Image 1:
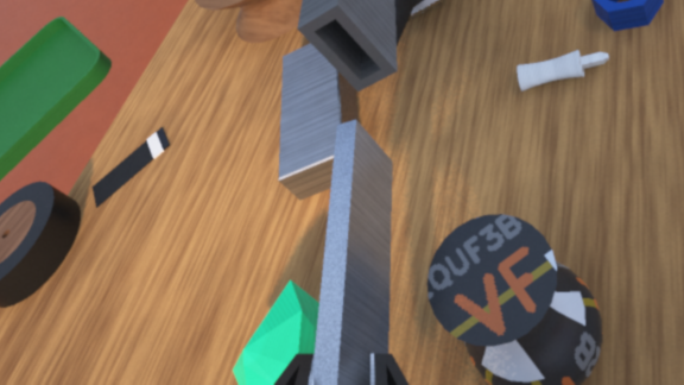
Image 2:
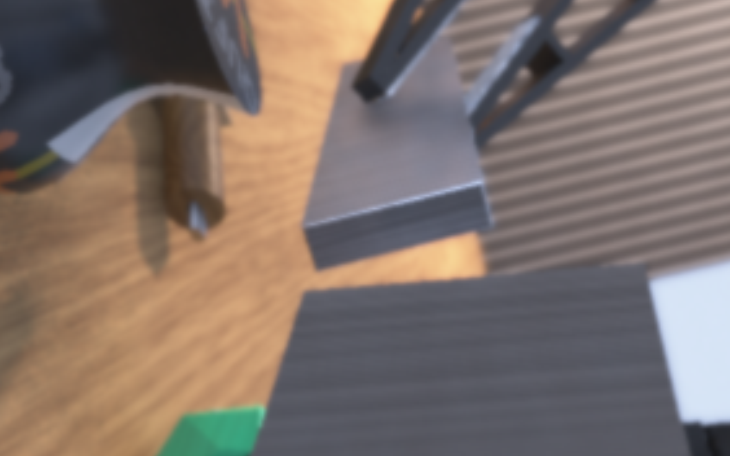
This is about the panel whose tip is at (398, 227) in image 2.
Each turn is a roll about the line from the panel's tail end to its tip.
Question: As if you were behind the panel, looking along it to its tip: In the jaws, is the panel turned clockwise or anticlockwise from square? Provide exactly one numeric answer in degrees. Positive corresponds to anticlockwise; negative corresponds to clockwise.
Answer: 28
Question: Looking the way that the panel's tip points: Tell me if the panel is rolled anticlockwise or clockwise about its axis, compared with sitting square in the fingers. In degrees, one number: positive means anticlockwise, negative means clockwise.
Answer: 28
